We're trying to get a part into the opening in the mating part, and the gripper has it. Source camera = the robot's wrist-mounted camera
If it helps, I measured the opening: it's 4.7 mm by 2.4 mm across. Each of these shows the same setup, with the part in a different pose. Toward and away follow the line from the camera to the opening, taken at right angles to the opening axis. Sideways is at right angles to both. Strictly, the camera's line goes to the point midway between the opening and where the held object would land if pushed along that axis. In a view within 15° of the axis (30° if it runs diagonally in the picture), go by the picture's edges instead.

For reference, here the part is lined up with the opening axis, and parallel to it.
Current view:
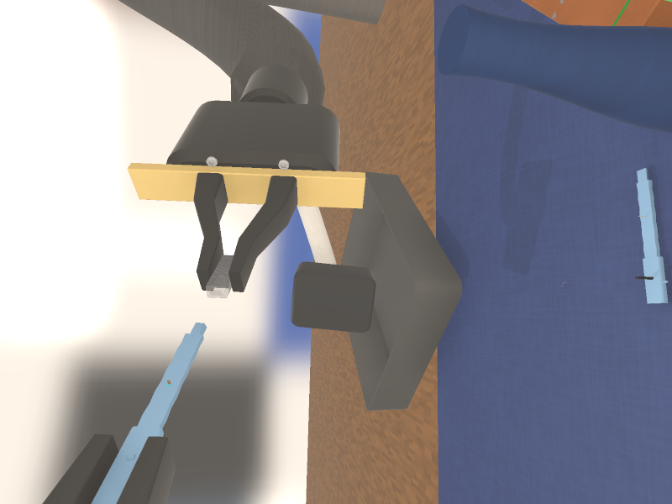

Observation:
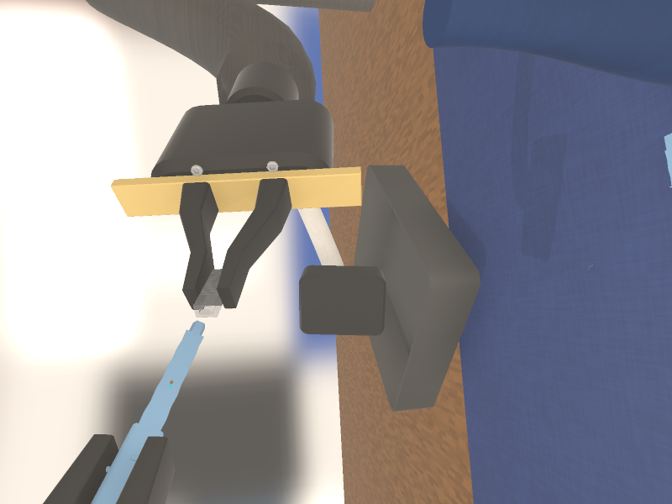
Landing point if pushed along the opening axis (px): (205, 312)

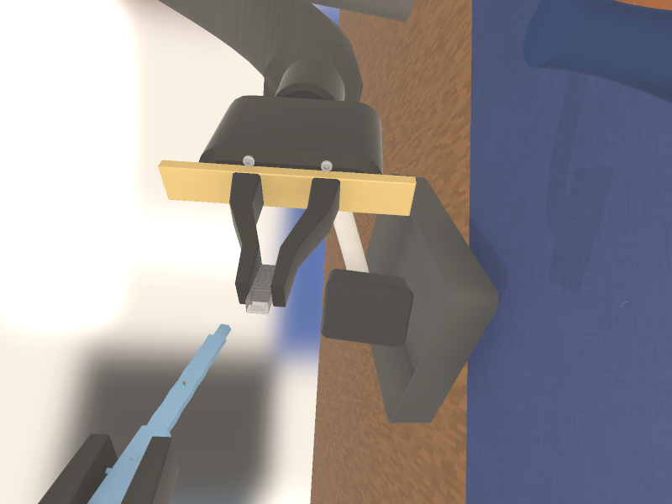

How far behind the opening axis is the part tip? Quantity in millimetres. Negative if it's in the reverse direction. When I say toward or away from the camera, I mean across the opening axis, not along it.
8.0
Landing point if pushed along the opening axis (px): (229, 317)

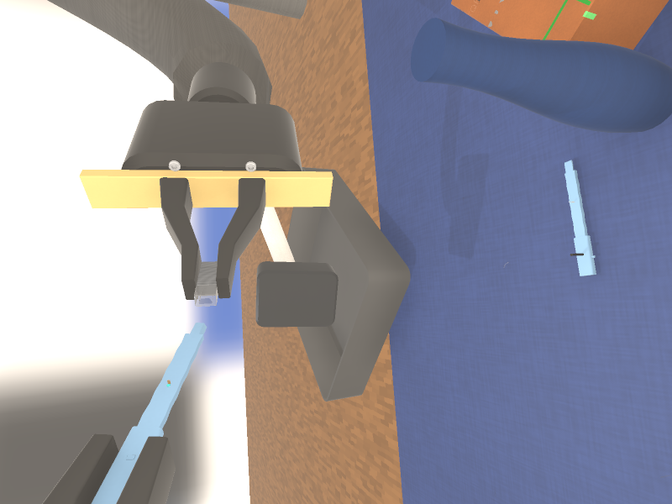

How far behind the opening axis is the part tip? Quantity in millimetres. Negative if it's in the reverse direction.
-1.4
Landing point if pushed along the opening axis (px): (204, 297)

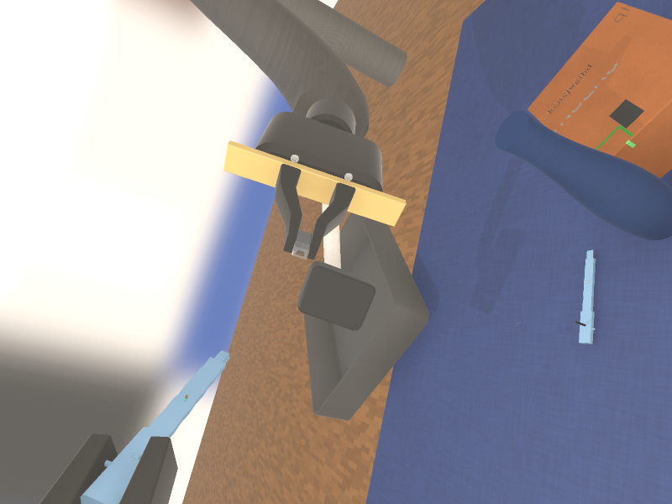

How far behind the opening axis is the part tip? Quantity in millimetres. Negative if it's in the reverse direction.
13.6
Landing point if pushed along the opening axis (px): (257, 268)

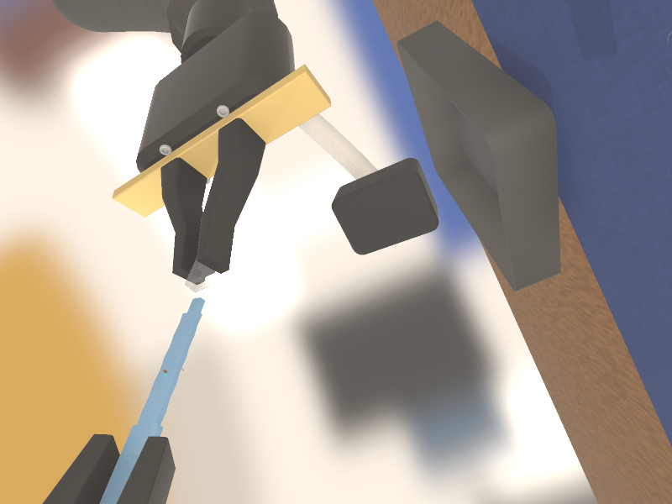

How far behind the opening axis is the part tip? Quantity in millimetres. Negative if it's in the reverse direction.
-8.2
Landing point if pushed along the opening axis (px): (208, 272)

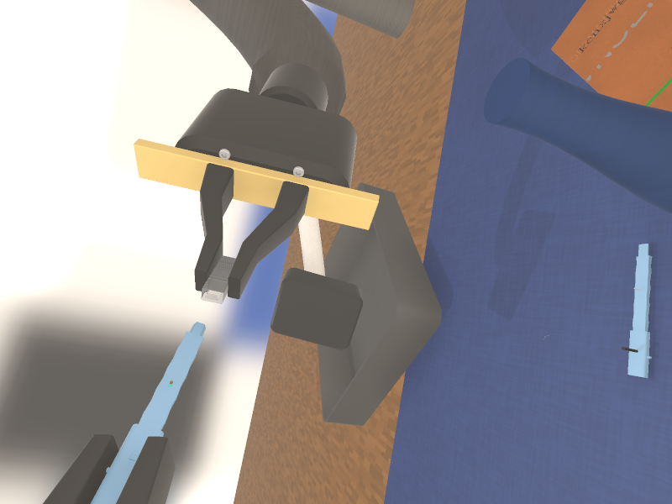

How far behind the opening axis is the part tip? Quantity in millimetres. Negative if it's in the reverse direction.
3.2
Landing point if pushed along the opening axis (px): (211, 304)

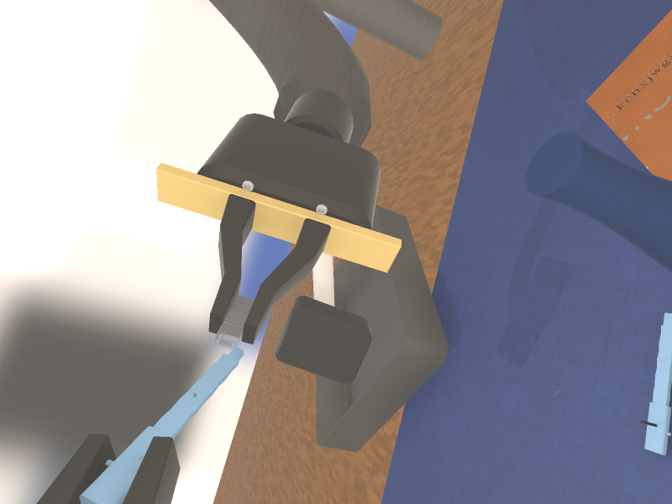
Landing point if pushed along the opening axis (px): (240, 347)
